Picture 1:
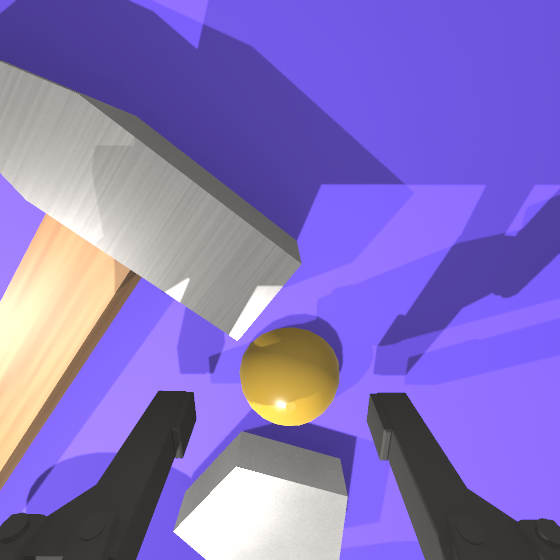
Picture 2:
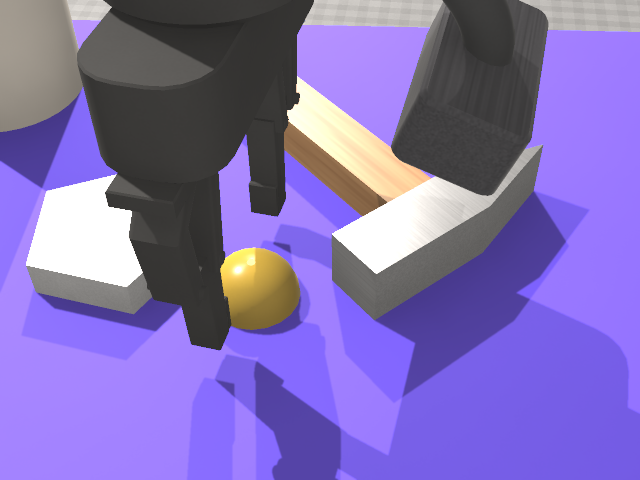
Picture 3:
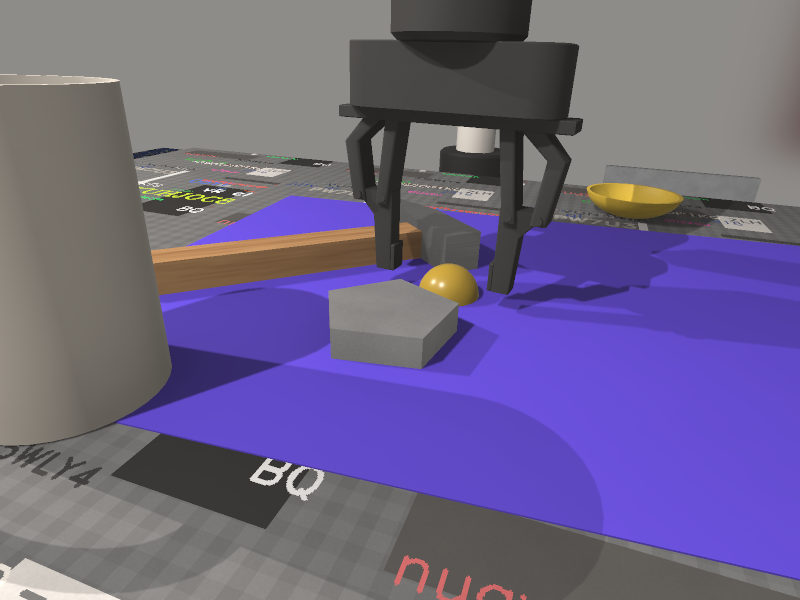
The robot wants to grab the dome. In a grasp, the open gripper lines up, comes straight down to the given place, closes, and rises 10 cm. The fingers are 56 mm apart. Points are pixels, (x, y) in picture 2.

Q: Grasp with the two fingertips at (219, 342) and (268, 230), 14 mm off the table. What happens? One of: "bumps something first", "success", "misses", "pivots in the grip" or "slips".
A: slips
